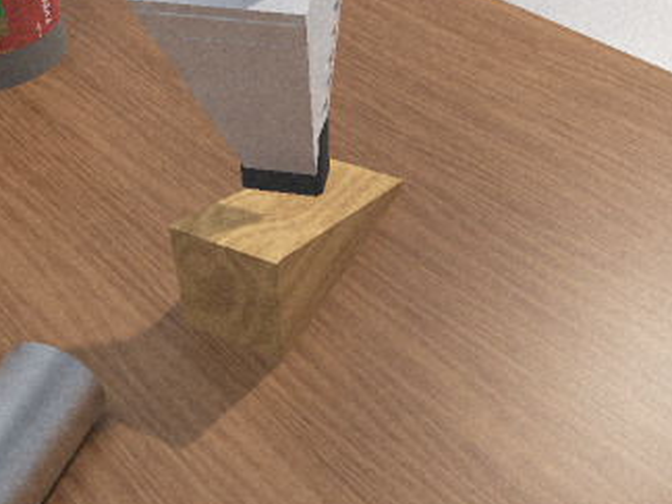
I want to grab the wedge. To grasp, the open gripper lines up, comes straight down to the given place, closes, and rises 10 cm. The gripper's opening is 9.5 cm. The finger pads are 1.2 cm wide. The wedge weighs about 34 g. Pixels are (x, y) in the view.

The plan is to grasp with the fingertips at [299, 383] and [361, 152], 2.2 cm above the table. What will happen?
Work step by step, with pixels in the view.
Way in: clear.
The fingers overlap it by 0.9 cm from their tips.
They meet a corner or a slope.
That's too steep for friction to hold.
Answer: It slips out of the fingers as they lift.
